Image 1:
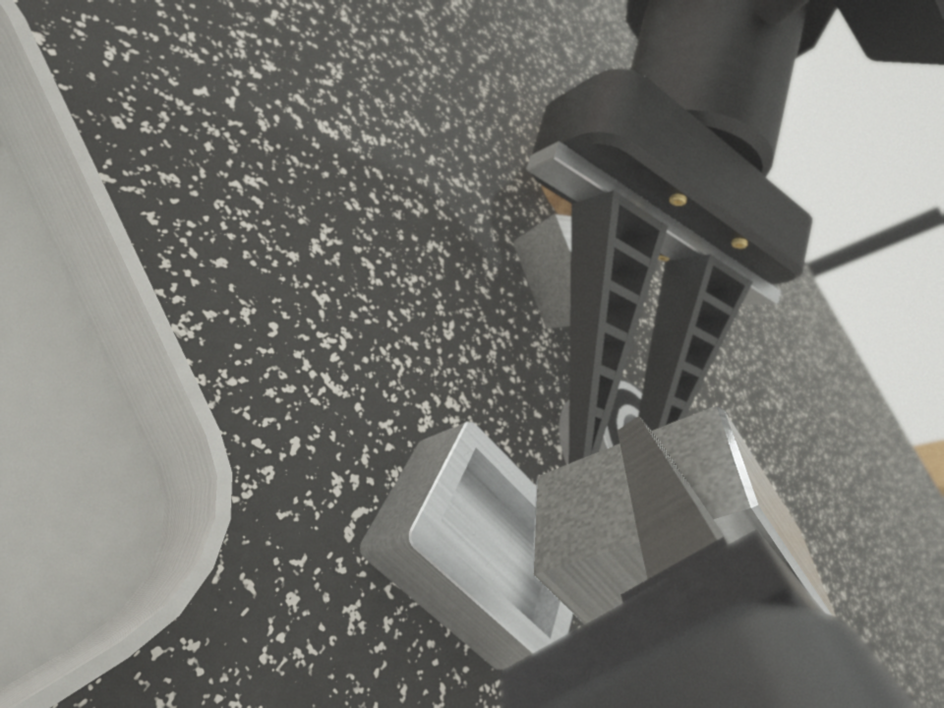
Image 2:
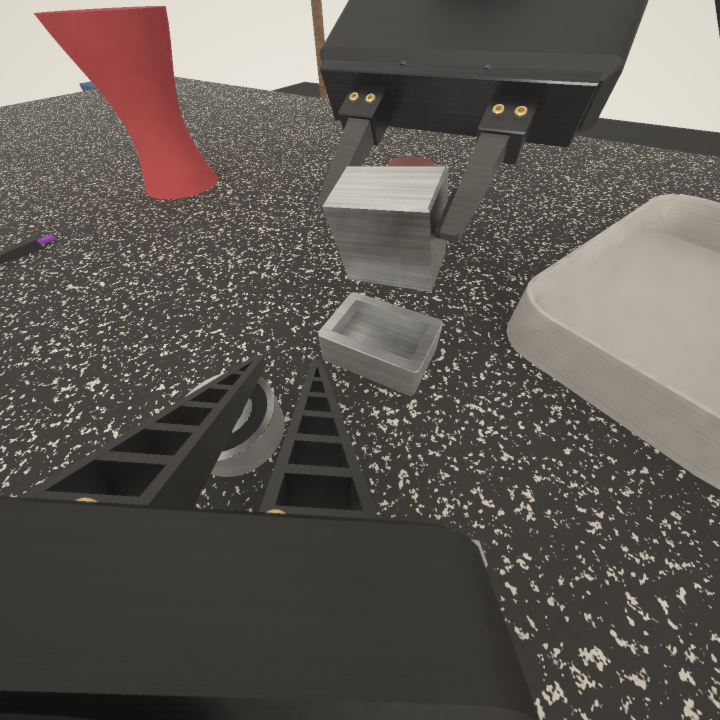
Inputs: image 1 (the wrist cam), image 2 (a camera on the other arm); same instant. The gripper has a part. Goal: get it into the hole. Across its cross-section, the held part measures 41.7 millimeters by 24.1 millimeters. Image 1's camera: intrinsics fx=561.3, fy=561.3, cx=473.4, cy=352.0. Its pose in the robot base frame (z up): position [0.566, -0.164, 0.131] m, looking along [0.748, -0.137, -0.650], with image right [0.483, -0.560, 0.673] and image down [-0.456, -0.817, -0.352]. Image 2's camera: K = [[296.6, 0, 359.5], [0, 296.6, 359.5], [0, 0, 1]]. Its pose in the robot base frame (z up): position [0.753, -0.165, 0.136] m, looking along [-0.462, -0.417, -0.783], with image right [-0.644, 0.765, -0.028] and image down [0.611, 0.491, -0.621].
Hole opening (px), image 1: x=512, y=541
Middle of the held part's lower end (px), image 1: x=584, y=577
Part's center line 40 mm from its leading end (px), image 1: x=771, y=522
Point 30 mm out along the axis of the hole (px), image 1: x=603, y=523
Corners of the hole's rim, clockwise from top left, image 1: x=475, y=447, x=574, y=546, x=550, y=639, x=434, y=533
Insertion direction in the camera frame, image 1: [-0.67, 0.35, 0.65]
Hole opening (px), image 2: x=380, y=327
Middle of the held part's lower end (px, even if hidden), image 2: x=396, y=267
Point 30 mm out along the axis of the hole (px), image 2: x=382, y=281
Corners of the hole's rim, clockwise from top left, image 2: x=356, y=299, x=430, y=323, x=410, y=360, x=331, y=330
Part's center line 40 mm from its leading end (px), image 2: x=384, y=190
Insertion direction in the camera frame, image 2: [0.03, 0.62, 0.78]
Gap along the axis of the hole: 29 mm
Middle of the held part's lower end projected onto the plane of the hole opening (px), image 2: x=392, y=311
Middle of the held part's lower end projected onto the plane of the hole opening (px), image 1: x=493, y=587
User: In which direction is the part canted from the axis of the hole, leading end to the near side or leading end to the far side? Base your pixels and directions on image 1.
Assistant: Near side
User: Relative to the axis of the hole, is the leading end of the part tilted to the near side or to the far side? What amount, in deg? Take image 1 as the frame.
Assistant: Near side, 13°
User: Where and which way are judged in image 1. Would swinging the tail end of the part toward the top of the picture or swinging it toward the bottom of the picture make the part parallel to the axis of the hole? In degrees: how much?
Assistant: Down, 8°
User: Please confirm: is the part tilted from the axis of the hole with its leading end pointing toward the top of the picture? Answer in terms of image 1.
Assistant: No
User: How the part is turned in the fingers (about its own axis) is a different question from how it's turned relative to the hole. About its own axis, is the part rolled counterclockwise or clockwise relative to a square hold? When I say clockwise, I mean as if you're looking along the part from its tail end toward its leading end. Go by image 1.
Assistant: Counterclockwise
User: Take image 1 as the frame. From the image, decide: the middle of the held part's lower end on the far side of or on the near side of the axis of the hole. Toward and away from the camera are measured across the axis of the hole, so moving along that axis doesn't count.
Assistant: Near side
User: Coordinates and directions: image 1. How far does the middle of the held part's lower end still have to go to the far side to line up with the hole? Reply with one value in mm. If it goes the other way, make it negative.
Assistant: +10
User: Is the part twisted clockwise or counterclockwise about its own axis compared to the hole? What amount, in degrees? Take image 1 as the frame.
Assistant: Counterclockwise, 5°
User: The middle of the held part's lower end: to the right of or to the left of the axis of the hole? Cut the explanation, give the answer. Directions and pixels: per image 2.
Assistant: Right
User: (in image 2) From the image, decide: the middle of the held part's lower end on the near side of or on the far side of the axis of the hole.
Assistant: Far side
